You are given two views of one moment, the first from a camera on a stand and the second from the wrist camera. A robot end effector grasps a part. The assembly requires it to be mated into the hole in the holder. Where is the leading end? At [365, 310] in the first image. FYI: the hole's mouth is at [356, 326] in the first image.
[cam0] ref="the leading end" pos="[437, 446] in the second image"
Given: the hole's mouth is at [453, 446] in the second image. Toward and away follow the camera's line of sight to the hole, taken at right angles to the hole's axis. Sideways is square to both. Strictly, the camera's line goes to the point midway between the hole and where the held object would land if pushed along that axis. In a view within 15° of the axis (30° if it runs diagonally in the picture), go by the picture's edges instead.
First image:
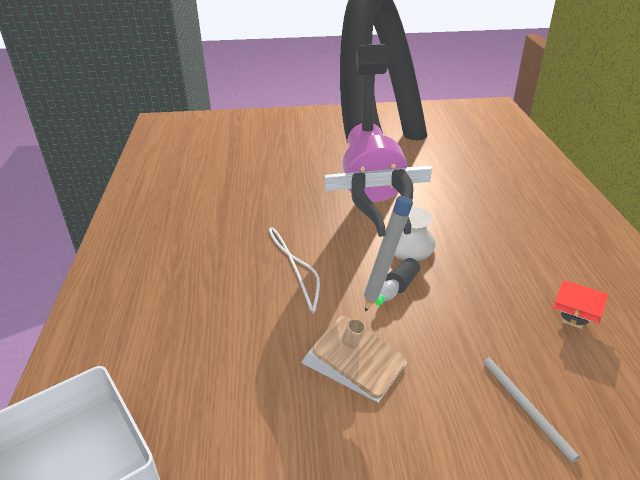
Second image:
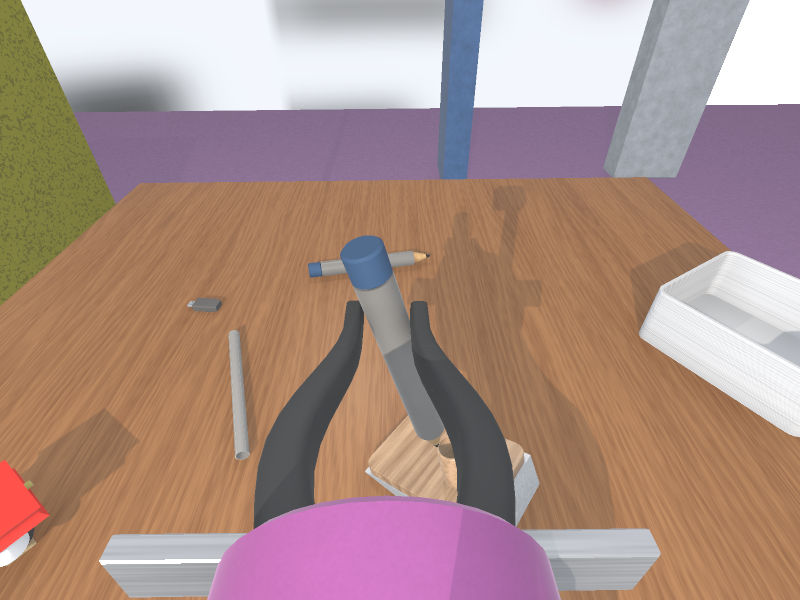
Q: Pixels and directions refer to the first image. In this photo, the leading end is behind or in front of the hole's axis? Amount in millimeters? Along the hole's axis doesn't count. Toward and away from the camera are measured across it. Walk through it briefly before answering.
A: The first image: leading end at [365, 310], hole at [356, 326]
The second image: leading end at [437, 446], hole at [453, 446]
Let g be the gap along the axis, d the offset away from the first image's camera, and s the offset to the right in the first image
s ≈ 2.7 mm
In the first image it looks 19.1 mm out along the axis: 0.64 g + 0.77 d = 19.1
In the second image it looks 1.9 mm out along the axis: 0.66 g - 0.66 d + 0.37 s = 1.9
Solving: g = 14.3 mm, d = 12.9 mm
=> 12.9 mm behind

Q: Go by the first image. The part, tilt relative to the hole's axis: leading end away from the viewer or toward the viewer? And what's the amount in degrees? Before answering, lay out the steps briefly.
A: Leading end at [365, 310]
50 mm back along its center line: [378, 274]
If it were straight, that would be at [378, 280]
The difference has a component of 6.9 px away from the viewer
At about 0.69 px/mm, that's 6.9 / 0.69 = 10.0 mm
Its rear end leans asin(10.0 / 50) = 12° that way, so its leading end points toward the viewer
=> 12° toward

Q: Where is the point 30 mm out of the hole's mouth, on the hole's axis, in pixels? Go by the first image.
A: [363, 309]

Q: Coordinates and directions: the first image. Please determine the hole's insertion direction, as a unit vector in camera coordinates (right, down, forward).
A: [-0.20, 0.70, 0.69]

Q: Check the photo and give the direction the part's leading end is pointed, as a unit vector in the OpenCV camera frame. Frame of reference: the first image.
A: [-0.22, 0.82, 0.52]

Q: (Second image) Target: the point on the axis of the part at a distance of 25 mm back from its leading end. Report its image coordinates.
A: [427, 422]

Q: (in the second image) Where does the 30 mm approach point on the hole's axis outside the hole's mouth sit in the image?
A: [444, 410]

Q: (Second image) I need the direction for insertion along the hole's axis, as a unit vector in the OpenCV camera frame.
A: [0.21, 0.85, 0.48]

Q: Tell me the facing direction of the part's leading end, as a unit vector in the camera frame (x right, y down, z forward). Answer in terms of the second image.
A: [0.25, 0.73, 0.64]

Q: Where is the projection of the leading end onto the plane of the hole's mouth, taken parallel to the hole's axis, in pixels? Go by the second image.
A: [441, 462]

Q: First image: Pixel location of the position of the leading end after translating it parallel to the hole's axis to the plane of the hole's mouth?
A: [362, 318]

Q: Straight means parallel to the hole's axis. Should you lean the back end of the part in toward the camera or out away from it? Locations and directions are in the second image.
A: away

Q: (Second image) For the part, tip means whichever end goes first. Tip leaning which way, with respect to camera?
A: Away from the camera.
